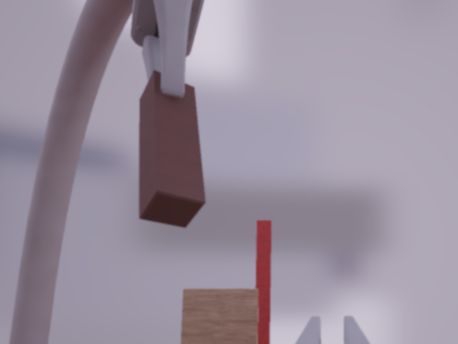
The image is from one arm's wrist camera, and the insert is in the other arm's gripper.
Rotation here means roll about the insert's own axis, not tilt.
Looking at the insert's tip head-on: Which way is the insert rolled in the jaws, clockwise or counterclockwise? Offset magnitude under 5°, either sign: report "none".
Clockwise
